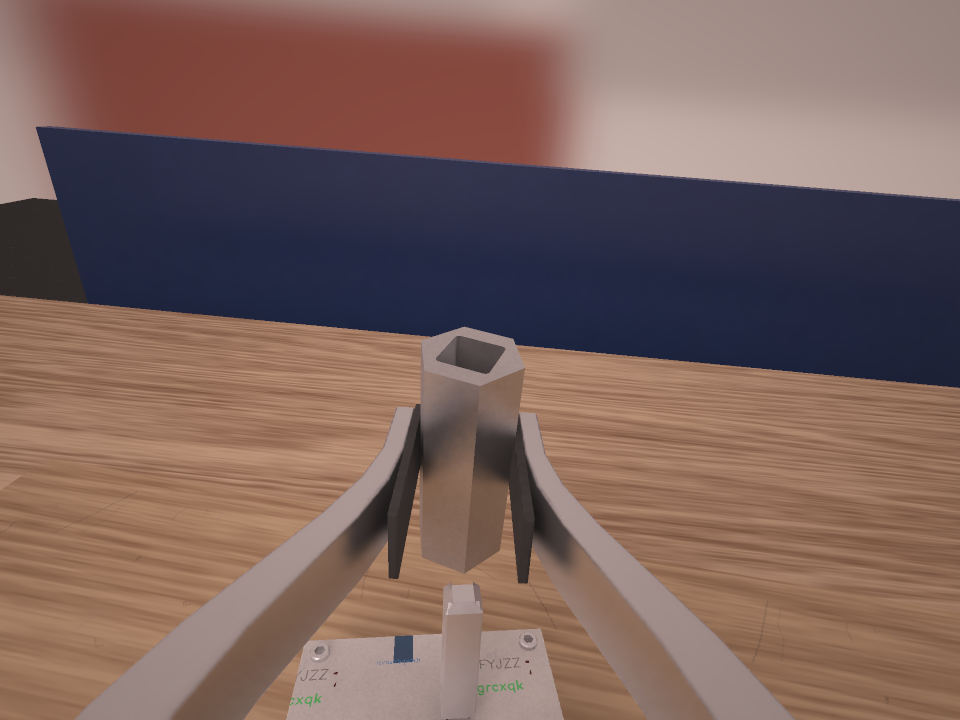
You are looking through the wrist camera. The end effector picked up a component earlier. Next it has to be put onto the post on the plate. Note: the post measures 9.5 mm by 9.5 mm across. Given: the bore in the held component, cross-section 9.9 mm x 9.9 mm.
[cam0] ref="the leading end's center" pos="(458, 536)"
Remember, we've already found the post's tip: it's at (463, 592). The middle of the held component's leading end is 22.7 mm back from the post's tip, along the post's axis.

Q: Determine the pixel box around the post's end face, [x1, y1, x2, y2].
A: [447, 580, 480, 605]
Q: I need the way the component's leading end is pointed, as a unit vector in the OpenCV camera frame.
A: [-0.07, 0.84, 0.54]
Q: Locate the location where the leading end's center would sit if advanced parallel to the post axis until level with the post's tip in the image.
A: (455, 612)
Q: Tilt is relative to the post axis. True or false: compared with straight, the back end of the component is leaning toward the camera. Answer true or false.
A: true
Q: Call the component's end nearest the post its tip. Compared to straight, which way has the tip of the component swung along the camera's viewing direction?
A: Away from the camera
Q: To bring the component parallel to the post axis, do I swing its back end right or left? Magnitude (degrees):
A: left, 1 degree
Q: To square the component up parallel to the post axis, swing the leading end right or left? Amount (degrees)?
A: right, 1 degree
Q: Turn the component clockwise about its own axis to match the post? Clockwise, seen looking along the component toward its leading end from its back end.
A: no
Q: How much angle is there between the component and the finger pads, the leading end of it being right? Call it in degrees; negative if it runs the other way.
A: -1
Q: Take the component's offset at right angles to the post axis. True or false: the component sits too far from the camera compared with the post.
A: False
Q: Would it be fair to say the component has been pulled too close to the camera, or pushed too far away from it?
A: pulled
